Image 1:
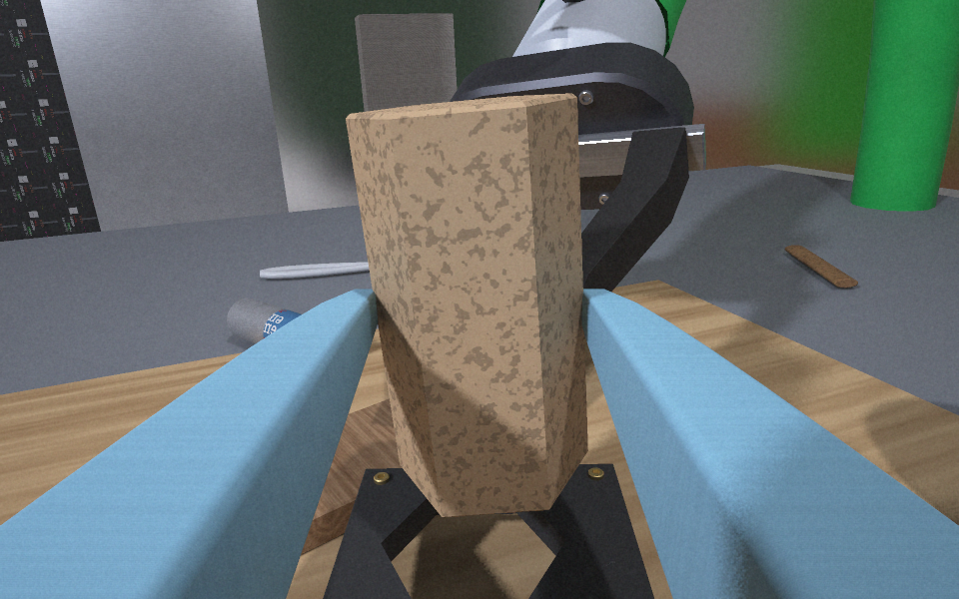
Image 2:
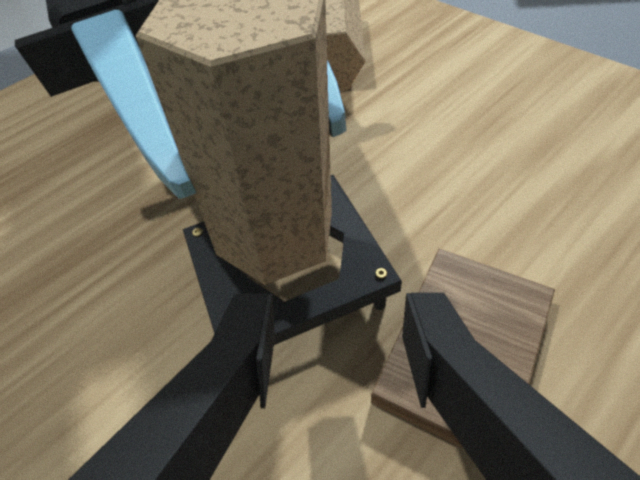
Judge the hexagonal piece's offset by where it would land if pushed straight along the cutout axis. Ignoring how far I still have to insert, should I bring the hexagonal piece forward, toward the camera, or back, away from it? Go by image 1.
I should bring it forward.
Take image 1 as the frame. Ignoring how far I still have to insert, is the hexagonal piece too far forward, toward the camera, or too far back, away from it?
It's too far back.
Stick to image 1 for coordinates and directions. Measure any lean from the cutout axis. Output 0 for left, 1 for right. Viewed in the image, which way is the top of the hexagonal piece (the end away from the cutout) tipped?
0
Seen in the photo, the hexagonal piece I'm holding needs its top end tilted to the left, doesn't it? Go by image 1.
No
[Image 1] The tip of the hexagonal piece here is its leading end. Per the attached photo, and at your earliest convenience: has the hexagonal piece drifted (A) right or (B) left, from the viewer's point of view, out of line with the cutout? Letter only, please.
A
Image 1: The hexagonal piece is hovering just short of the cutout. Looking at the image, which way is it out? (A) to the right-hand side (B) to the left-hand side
A
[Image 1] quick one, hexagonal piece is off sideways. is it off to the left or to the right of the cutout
to the right
